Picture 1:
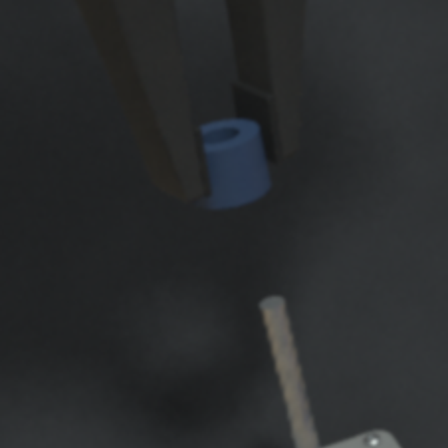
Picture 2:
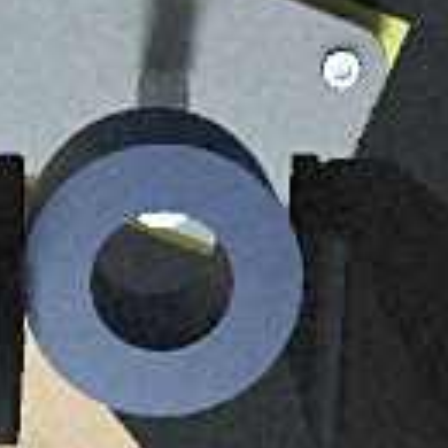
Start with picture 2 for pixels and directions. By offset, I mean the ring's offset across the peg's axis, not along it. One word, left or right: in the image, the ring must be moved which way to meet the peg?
right
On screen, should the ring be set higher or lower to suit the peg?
lower
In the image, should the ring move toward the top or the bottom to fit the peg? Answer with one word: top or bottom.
bottom
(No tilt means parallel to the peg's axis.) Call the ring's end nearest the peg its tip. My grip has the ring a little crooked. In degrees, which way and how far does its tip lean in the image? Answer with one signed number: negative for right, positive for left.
3°
